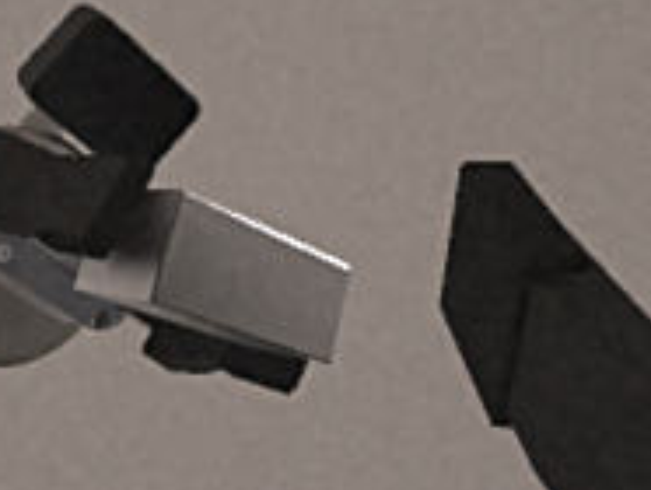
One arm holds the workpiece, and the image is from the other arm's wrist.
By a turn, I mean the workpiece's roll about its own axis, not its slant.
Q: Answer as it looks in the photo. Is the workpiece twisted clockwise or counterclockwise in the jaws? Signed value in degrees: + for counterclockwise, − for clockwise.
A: +13
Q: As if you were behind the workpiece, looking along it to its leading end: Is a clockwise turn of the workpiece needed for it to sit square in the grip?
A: no
